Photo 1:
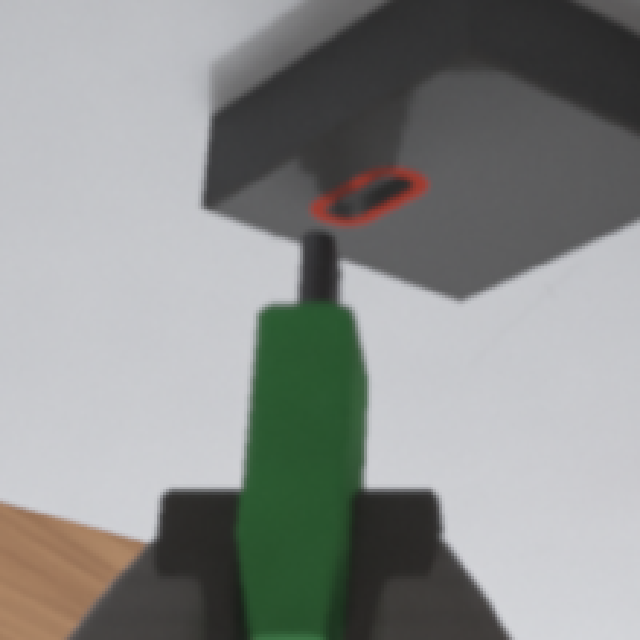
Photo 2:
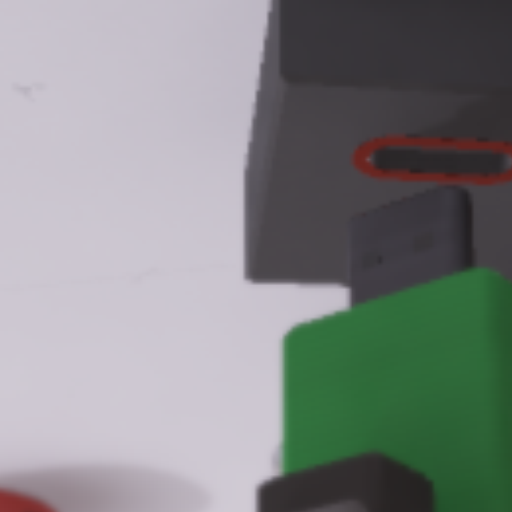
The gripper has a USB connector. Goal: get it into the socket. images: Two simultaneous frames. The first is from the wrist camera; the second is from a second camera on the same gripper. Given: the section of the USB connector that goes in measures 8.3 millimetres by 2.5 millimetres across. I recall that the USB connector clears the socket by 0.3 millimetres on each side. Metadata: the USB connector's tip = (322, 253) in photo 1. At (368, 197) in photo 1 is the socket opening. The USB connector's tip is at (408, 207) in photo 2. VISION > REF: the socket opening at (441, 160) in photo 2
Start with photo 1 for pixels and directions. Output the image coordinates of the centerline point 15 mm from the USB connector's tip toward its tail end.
(308, 450)
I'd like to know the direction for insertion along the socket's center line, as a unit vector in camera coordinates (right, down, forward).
[0.00, -0.85, 0.53]
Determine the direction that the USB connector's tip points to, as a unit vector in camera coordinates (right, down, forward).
[0.00, -0.85, 0.53]
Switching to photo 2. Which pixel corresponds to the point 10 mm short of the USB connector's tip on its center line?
(412, 364)
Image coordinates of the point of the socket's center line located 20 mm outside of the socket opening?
(452, 470)
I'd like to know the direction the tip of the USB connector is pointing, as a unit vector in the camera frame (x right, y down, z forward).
[-0.02, -0.96, 0.29]
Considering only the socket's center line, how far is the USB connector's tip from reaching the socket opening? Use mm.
4.4 mm
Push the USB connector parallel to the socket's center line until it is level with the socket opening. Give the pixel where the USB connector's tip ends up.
(406, 140)
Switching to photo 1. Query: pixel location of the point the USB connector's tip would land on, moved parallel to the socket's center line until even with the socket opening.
(326, 199)
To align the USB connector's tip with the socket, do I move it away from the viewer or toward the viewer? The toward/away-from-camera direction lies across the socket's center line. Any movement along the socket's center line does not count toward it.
toward
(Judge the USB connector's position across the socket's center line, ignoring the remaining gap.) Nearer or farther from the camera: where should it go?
nearer
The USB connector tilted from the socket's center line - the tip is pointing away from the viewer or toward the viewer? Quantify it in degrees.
0°
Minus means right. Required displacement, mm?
-3.1 mm
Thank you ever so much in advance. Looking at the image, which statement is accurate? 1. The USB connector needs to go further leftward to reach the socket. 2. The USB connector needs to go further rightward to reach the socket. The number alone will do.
2
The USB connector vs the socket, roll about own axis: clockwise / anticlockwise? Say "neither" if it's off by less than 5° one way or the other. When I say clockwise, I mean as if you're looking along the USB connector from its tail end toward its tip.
anticlockwise
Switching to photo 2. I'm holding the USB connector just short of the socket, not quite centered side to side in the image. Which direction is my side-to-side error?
Leftward.
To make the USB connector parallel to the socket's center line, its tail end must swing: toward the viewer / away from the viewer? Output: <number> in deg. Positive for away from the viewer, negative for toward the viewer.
0
